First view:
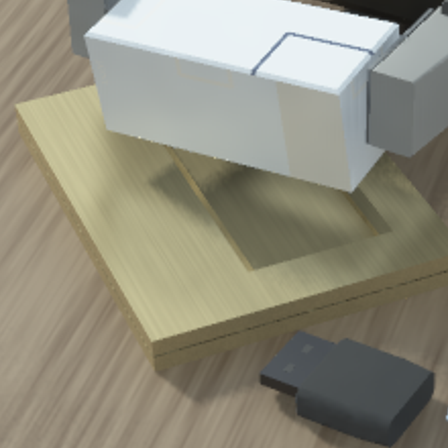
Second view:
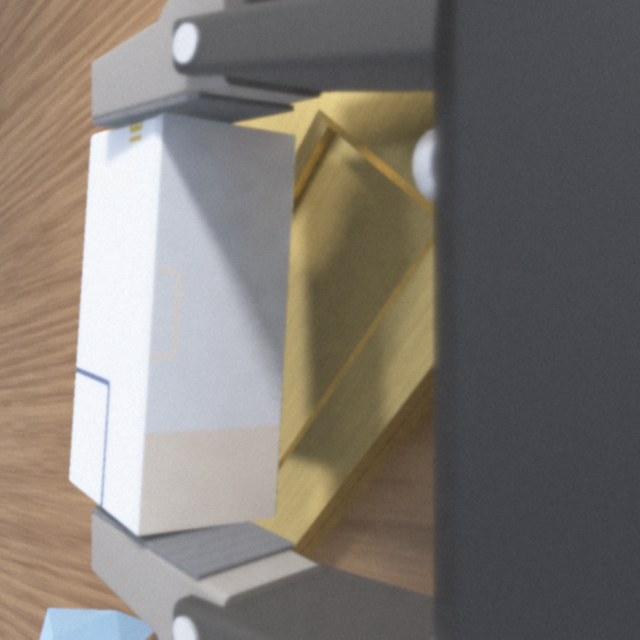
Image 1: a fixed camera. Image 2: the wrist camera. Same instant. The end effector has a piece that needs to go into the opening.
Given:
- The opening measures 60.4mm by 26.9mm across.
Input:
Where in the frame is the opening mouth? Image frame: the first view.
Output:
(259, 166)
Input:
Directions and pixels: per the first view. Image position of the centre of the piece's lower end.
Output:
(256, 128)
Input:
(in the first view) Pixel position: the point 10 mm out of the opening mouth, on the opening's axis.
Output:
(257, 125)
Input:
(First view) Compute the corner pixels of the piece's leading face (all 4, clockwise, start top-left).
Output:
(170, 70), (404, 125), (350, 192), (111, 131)
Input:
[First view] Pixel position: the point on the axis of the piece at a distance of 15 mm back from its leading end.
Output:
(245, 67)
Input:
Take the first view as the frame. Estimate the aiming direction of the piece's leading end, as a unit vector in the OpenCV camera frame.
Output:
[0.11, 0.72, 0.68]
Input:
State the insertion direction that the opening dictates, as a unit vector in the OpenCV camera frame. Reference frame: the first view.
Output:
[0.02, 0.76, 0.65]
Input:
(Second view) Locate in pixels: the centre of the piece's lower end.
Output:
(242, 316)
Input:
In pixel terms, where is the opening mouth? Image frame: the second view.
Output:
(285, 316)
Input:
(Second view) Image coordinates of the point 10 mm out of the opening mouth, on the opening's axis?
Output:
(240, 318)
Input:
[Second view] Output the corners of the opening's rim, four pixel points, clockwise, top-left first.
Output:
(320, 124), (432, 221), (253, 489), (186, 380)
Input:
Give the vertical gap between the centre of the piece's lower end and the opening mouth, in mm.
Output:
9.4
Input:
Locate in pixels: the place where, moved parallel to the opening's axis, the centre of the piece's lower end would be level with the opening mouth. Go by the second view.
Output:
(284, 314)
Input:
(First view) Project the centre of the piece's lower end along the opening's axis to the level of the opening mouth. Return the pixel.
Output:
(258, 166)
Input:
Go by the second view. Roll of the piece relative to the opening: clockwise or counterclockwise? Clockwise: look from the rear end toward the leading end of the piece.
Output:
Counterclockwise
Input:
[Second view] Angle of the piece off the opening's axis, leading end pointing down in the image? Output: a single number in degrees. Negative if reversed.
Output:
4
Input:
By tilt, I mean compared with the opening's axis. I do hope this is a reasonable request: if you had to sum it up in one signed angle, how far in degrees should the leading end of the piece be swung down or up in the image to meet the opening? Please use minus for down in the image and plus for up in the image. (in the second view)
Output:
+4°
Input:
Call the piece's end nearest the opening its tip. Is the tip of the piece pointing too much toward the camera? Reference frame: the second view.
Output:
Yes
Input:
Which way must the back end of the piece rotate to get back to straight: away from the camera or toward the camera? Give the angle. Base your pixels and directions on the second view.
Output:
Toward the camera, 5°
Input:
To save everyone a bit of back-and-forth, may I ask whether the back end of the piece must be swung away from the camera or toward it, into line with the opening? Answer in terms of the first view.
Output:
Away
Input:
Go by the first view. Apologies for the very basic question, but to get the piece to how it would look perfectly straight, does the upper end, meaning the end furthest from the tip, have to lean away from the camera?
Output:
Yes
